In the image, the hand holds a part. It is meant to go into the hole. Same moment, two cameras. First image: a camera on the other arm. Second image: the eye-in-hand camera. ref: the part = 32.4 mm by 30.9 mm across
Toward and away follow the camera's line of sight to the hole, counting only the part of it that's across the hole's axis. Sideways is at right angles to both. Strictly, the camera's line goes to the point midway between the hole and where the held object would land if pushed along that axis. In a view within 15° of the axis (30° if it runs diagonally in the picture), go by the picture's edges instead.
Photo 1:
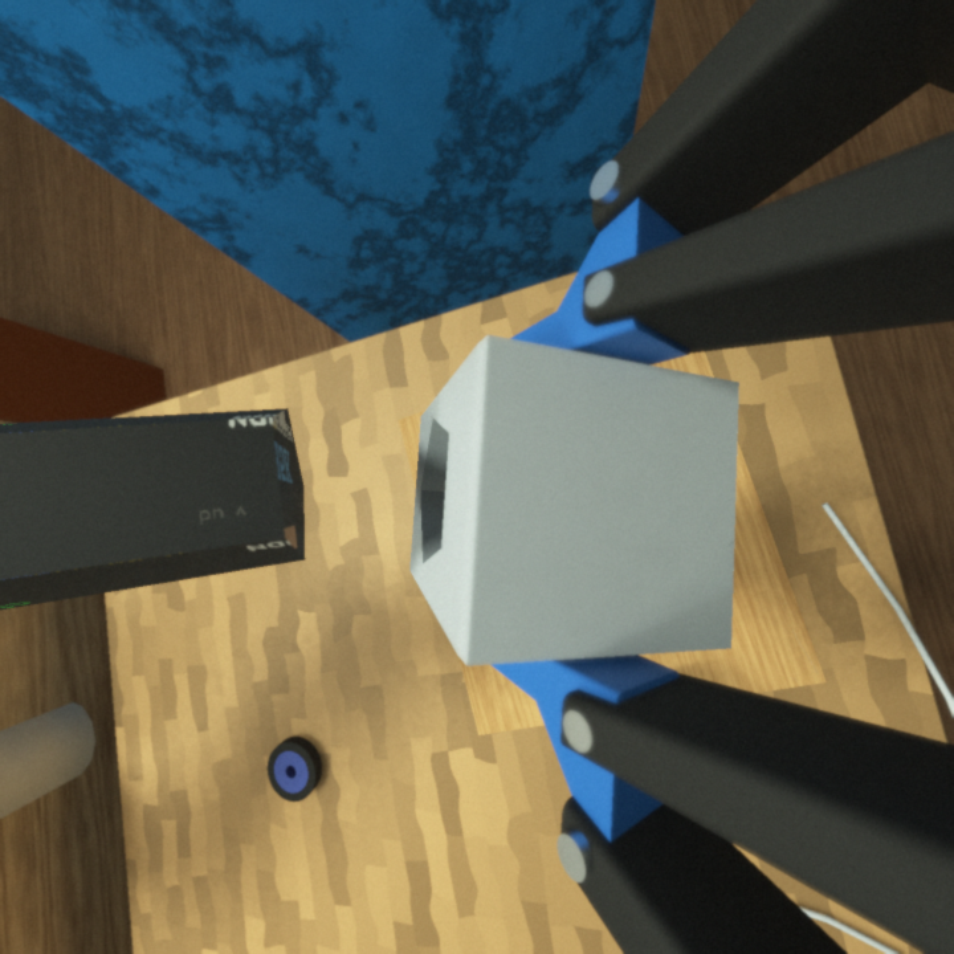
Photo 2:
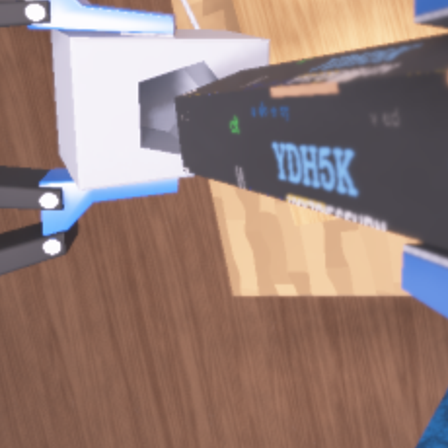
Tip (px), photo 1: (292, 482)
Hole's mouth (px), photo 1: (431, 490)
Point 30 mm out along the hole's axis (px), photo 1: (274, 479)
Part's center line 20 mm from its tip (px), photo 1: (173, 494)
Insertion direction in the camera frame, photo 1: [0.96, 0.08, 0.28]
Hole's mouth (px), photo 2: (187, 112)
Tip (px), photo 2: (229, 128)
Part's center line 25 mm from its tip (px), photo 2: (263, 129)
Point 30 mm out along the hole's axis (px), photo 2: (219, 131)
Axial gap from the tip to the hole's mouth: 27.4 mm
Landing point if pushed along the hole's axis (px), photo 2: (199, 110)
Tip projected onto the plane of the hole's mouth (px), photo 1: (429, 491)

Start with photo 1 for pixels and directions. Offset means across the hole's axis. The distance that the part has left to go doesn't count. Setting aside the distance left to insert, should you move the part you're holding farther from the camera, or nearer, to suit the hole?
Nearer

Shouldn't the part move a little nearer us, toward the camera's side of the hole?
Yes

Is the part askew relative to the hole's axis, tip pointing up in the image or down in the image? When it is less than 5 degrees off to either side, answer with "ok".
Up

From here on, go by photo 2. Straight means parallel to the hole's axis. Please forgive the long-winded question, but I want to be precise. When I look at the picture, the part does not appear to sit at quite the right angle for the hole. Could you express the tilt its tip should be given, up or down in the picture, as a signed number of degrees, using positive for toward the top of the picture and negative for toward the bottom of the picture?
+8.3°

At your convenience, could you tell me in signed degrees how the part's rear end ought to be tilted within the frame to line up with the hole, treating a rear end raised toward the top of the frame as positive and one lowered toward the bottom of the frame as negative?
-8.3°
